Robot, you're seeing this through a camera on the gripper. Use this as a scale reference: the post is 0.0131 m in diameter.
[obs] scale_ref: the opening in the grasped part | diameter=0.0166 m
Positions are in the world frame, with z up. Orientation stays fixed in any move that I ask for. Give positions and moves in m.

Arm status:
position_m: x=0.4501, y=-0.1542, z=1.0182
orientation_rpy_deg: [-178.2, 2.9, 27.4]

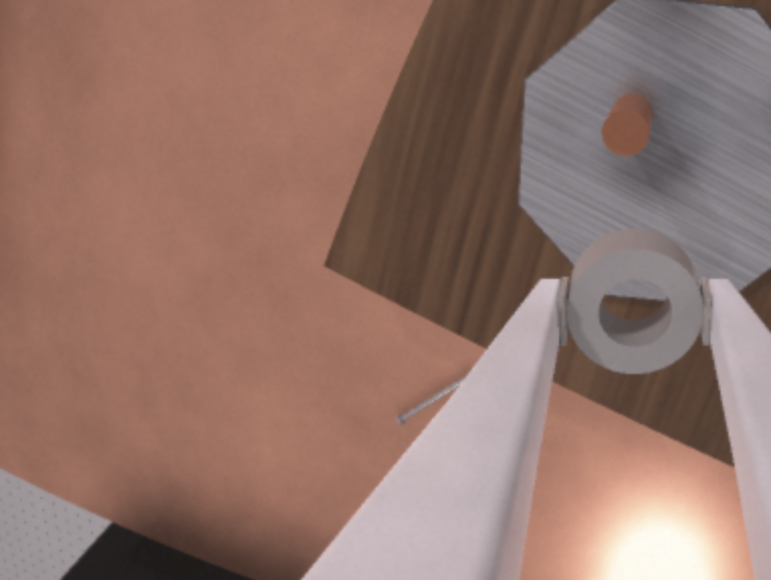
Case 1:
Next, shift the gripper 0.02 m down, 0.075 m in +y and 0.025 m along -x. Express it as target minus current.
x=-0.0250, y=0.0750, z=-0.0200
